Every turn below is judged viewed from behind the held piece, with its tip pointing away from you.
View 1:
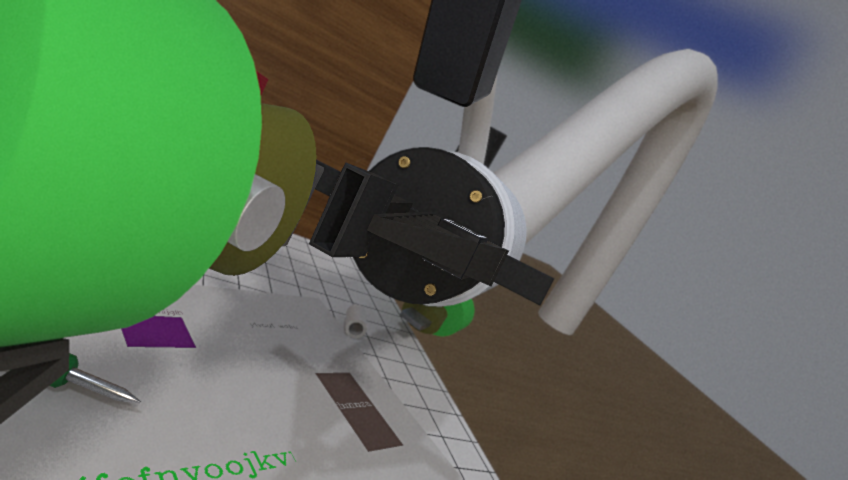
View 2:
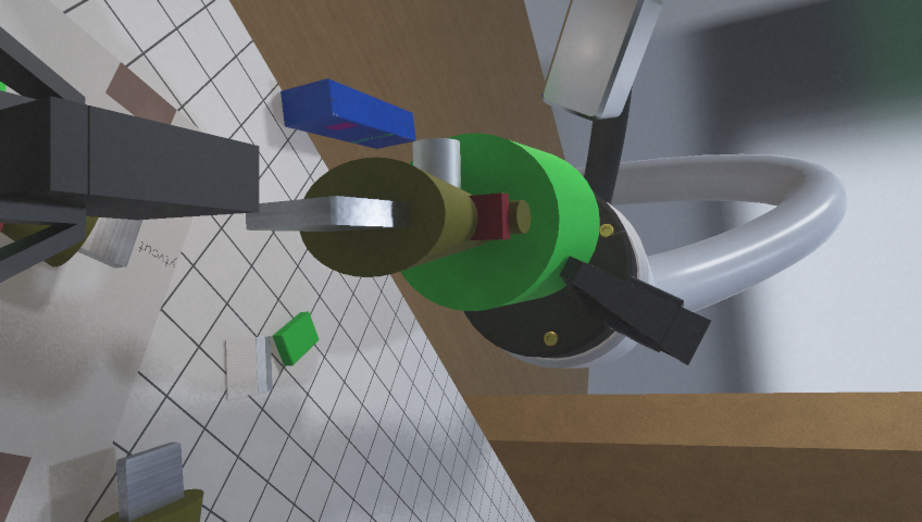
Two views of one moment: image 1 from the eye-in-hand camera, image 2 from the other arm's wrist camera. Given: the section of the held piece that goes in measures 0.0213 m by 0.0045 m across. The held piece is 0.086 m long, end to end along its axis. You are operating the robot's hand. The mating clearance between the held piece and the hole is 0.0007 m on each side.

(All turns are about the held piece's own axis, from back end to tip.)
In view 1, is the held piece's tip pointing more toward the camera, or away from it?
away
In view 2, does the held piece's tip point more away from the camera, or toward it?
toward
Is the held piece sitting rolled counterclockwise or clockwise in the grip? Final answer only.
clockwise
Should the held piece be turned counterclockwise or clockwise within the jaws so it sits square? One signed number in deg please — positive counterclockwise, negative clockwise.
25.6
